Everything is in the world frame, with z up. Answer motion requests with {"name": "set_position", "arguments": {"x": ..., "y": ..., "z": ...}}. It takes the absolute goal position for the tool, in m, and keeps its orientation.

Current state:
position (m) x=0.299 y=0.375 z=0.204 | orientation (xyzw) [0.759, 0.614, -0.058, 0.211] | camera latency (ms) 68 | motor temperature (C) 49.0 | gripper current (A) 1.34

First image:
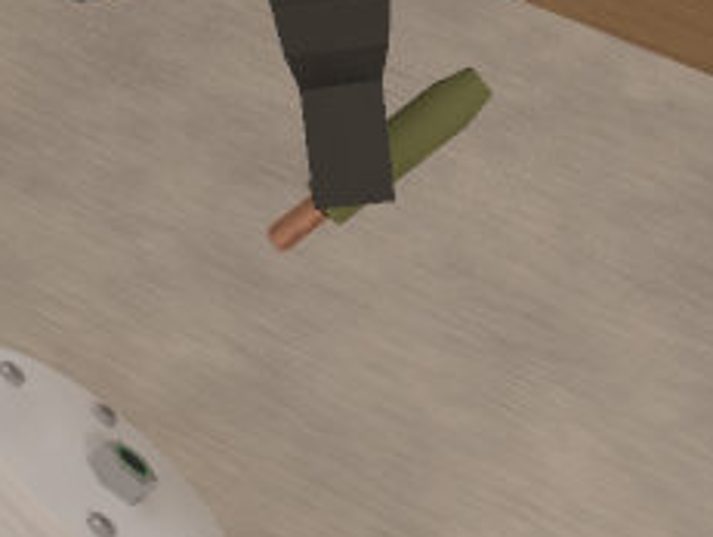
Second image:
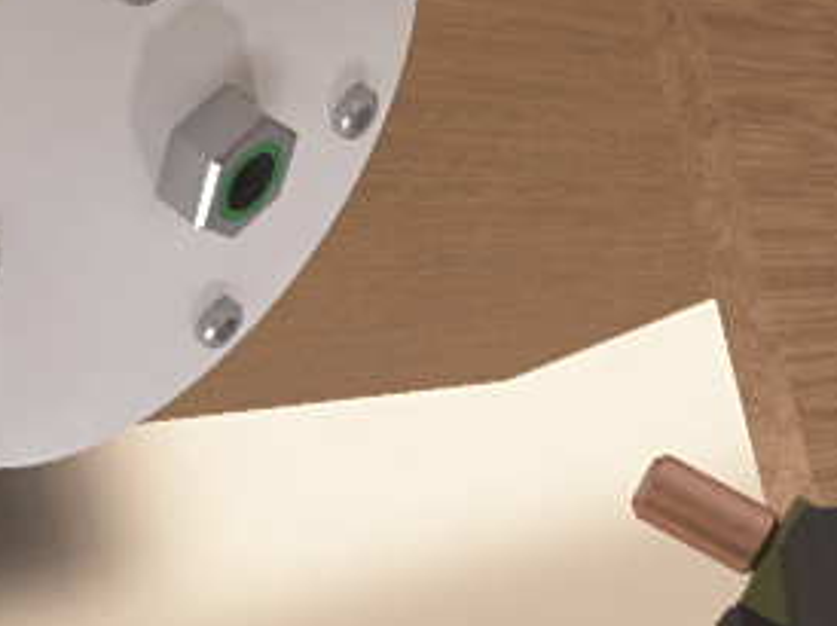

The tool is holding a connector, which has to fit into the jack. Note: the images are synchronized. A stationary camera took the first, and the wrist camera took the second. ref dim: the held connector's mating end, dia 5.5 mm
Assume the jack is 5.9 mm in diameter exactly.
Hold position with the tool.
{"name": "set_position", "arguments": {"x": 0.299, "y": 0.375, "z": 0.204}}
